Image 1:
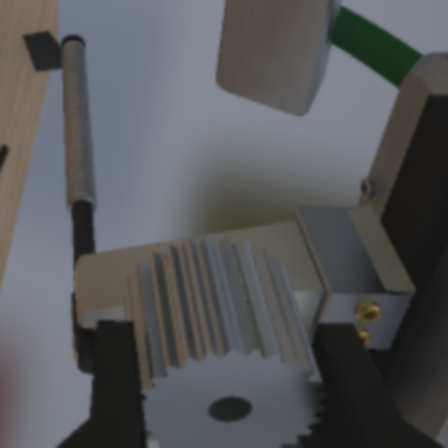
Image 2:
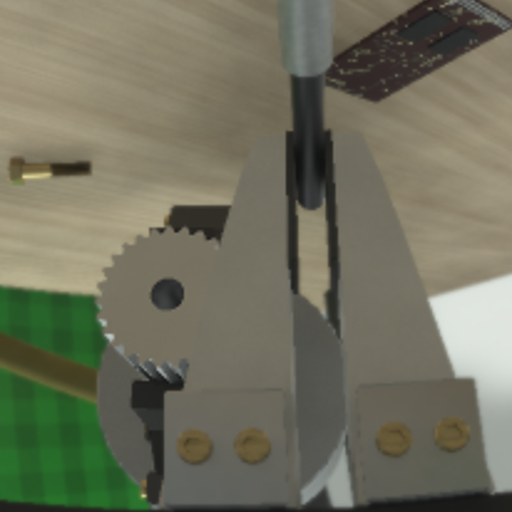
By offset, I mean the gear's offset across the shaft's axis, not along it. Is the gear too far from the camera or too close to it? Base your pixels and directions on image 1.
Too close to the camera, by 25 mm.

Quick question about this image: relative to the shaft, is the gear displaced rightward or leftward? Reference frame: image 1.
It's displaced rightward.

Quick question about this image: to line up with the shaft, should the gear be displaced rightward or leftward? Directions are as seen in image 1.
It should be displaced leftward.
